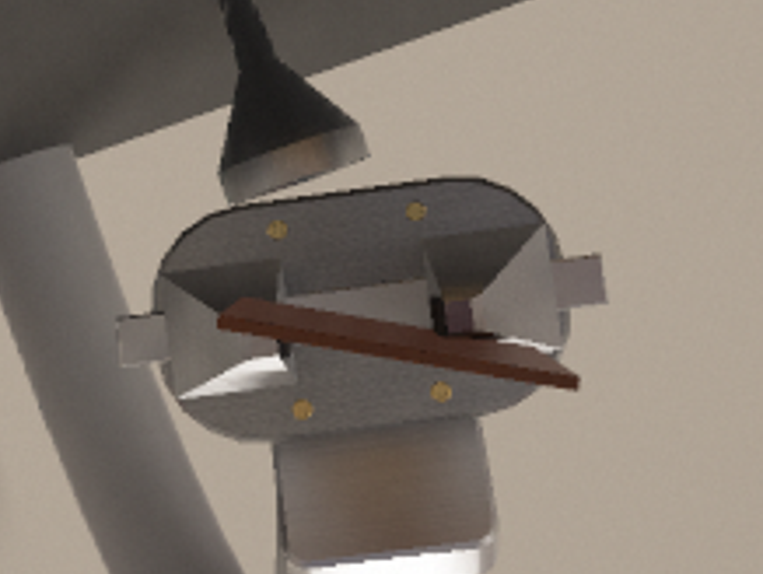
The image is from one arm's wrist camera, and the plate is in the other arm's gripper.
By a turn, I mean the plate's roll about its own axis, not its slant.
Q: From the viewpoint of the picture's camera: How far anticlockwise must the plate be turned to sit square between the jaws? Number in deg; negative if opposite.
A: 17
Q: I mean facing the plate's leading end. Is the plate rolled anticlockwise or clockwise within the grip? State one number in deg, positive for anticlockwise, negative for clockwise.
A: -17
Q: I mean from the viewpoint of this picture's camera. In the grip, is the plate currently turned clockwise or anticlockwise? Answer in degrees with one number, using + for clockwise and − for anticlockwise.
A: 17
